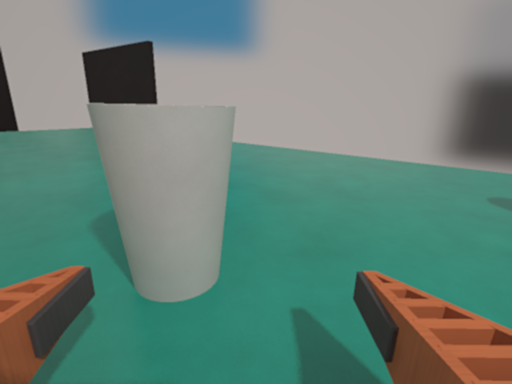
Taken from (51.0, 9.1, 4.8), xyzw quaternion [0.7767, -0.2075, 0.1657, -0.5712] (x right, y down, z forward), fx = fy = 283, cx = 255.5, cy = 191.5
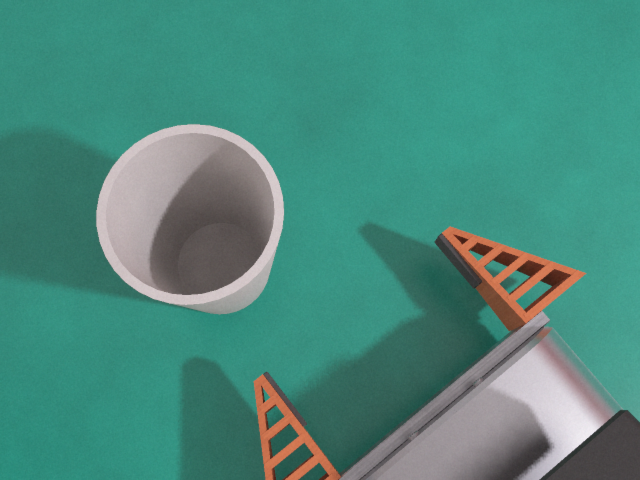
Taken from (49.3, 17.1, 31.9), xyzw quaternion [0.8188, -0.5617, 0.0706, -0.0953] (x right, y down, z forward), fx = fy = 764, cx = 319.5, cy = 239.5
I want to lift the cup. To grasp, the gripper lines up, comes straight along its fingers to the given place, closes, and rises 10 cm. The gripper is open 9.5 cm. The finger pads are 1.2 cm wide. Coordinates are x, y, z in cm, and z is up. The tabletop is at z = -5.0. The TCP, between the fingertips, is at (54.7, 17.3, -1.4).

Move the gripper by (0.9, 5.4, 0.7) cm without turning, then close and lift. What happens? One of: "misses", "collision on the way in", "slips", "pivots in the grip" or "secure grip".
secure grip

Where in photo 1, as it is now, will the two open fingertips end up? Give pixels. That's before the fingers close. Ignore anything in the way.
(106, 211) and (286, 214)

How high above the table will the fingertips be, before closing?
4.3 cm
